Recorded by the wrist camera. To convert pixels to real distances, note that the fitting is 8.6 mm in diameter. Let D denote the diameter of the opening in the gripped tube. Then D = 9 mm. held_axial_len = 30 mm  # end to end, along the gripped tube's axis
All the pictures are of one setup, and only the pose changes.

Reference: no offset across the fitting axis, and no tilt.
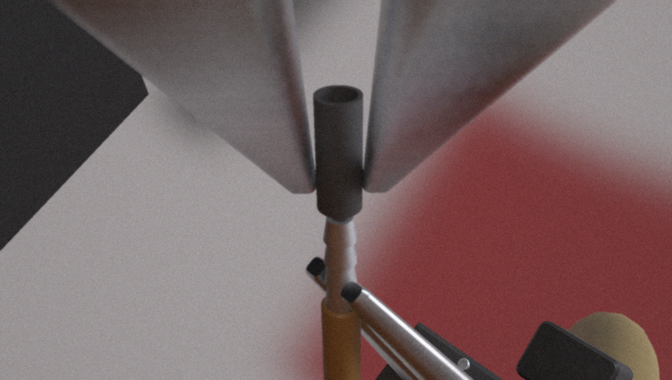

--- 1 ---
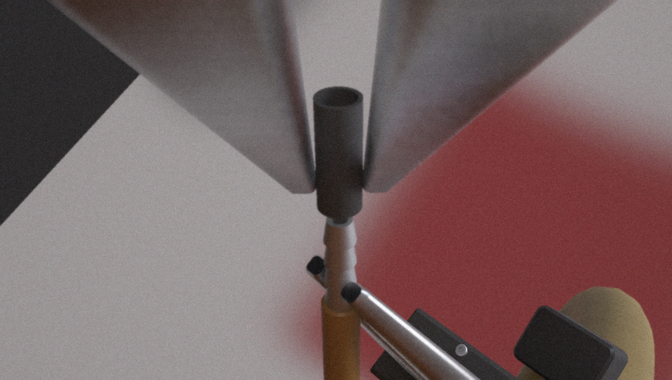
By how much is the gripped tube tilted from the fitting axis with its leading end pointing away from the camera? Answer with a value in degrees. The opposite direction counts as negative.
0.0

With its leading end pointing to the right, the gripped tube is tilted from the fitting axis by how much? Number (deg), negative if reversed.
0.0

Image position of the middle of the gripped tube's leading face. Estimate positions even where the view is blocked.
(339, 206)

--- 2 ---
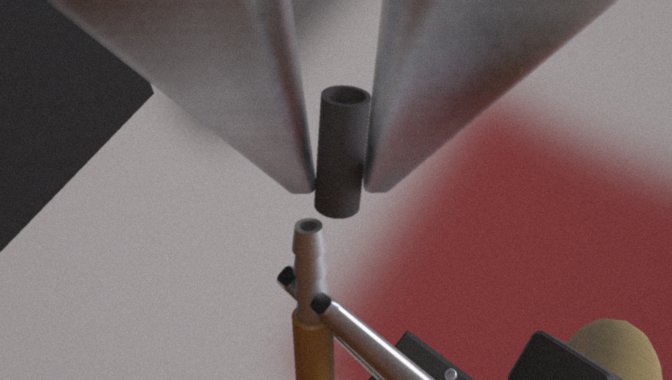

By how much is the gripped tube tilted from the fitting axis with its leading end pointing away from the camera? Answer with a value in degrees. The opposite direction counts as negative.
0.7

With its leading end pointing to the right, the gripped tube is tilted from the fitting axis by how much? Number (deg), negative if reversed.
-4.8

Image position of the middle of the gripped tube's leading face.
(336, 206)

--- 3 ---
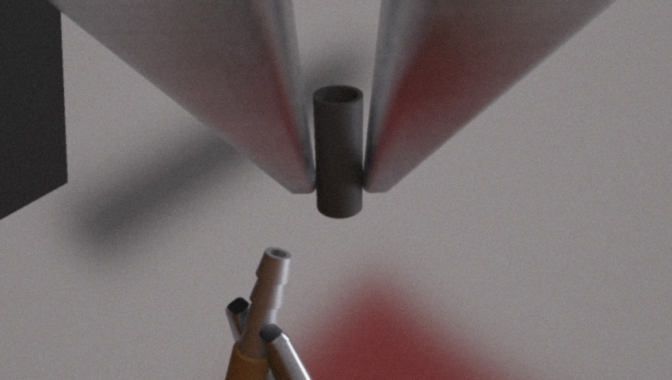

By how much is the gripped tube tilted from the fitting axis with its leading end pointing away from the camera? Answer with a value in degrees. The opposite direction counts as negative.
15.4

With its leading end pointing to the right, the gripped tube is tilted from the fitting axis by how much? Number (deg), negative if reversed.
14.1

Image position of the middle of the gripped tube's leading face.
(339, 206)

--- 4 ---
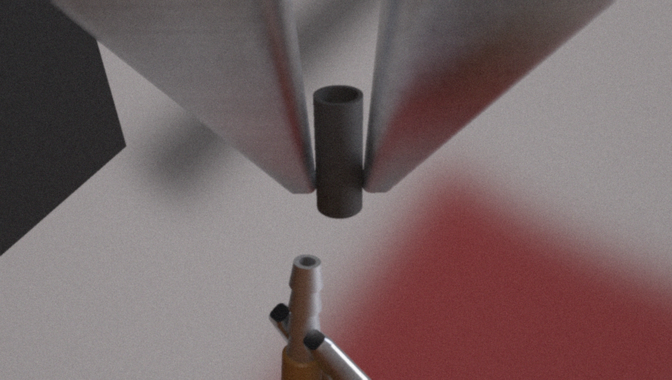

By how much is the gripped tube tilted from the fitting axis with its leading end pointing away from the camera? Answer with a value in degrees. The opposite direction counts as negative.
6.0

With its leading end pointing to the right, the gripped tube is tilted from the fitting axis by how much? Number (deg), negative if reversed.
4.3

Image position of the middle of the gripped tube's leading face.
(339, 206)

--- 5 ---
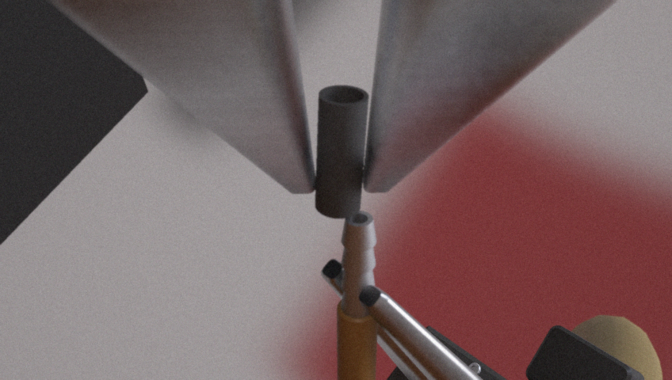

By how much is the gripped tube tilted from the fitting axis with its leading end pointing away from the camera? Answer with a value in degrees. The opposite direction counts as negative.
0.0

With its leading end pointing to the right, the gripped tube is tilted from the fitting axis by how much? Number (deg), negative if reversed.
-2.7

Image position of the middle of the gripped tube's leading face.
(337, 206)

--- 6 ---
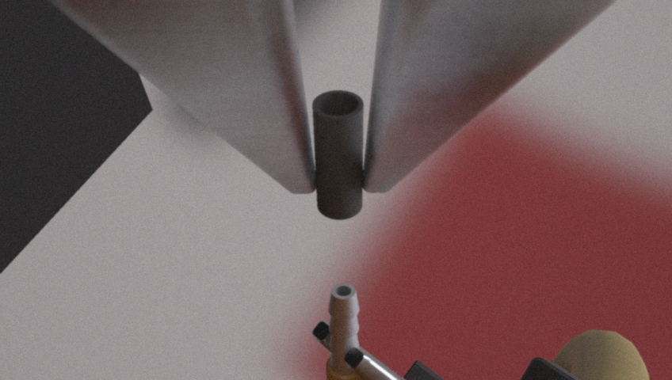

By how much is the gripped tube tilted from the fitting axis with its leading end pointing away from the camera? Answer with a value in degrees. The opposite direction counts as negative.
9.0

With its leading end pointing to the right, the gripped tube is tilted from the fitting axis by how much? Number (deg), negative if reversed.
0.2

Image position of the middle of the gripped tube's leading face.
(339, 205)
